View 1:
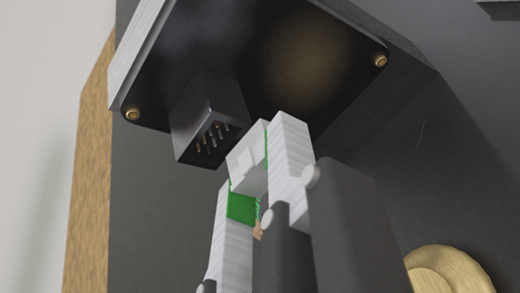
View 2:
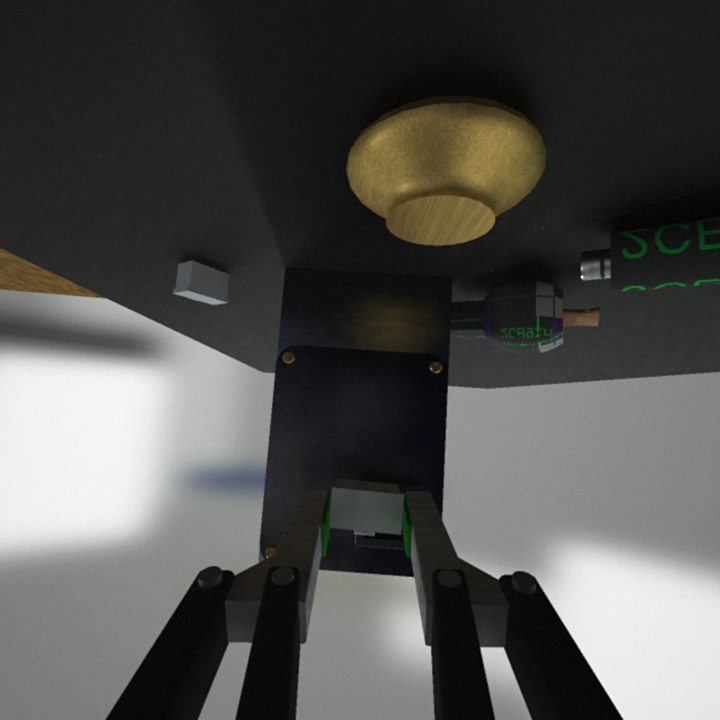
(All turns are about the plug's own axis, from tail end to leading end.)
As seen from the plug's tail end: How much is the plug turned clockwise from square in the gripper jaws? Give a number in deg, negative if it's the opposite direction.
5
